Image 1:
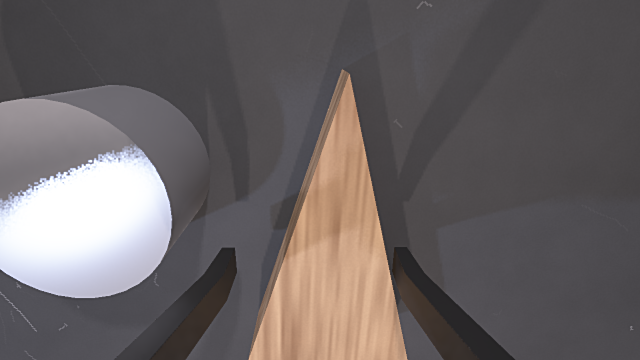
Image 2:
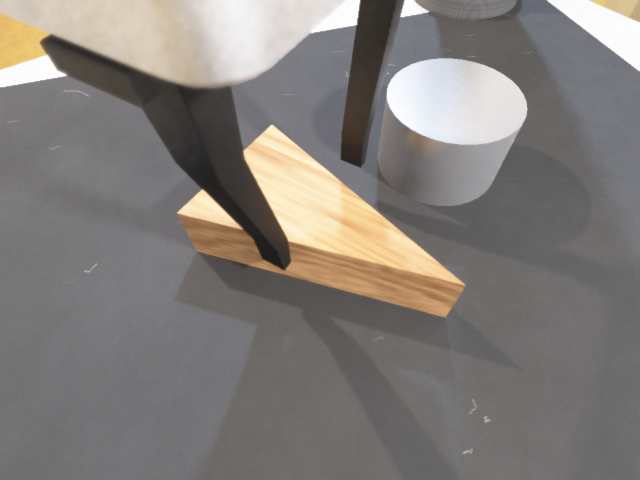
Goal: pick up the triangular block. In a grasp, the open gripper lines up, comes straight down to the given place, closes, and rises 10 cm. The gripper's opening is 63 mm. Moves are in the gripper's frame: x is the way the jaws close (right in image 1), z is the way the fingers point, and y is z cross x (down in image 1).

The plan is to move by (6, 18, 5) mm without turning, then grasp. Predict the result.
It's held firmly, and lifts cleanly.
